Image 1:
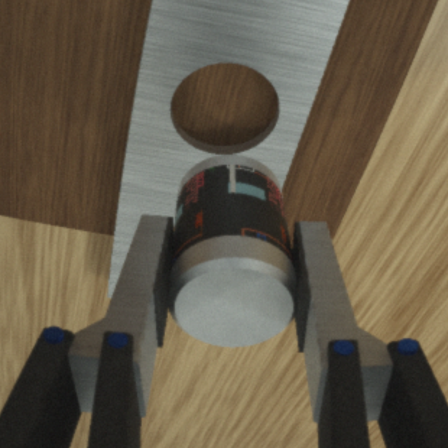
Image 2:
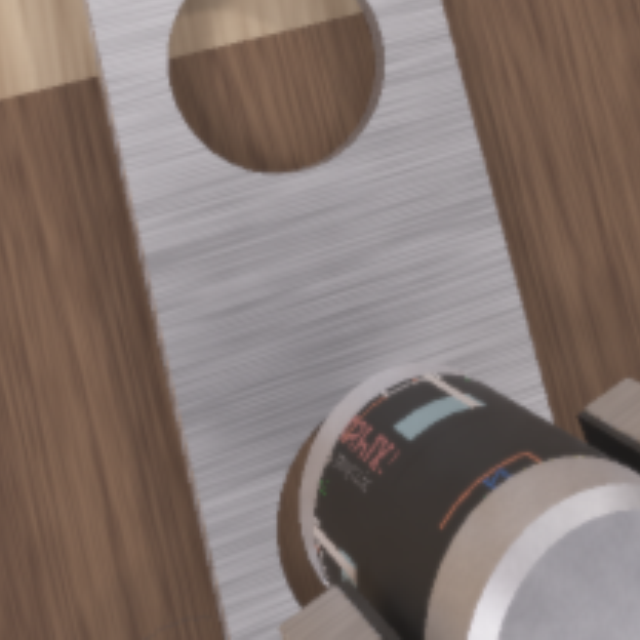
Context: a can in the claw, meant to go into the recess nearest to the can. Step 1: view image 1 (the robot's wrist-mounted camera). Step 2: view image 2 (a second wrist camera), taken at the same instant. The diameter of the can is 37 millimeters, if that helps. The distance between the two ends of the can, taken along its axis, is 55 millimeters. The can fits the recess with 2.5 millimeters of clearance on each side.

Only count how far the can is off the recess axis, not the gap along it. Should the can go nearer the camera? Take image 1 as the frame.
Yes

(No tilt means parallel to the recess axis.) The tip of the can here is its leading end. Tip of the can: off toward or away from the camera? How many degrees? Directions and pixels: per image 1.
Away, 6°

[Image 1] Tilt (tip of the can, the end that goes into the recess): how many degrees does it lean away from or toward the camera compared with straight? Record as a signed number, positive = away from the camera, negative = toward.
6°
